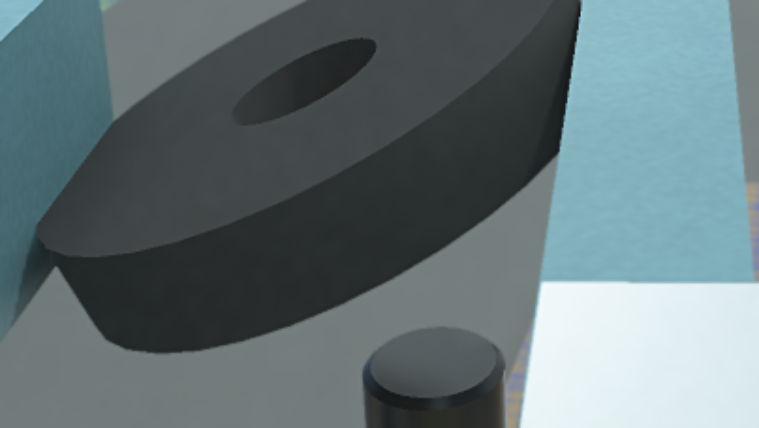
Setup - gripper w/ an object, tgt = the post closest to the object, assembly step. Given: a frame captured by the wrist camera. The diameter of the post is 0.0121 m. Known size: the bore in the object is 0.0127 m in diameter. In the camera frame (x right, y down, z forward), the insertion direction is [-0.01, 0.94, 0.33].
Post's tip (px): (433, 361)
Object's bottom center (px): (354, 170)
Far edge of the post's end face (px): (430, 327)
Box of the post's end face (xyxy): [370, 327, 496, 397]
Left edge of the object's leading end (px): (98, 292)
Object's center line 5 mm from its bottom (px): (325, 119)
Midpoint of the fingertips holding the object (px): (352, 62)
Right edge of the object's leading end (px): (603, 51)
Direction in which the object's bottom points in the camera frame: [0.38, 0.86, 0.33]
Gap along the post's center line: 18.0 mm
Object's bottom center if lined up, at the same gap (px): (425, 171)
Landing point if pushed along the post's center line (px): (365, 360)
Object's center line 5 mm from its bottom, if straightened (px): (350, 114)

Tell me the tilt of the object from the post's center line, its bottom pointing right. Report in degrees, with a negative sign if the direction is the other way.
+23.2

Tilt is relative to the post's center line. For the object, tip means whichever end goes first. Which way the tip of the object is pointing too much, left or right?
It points too much to the right.
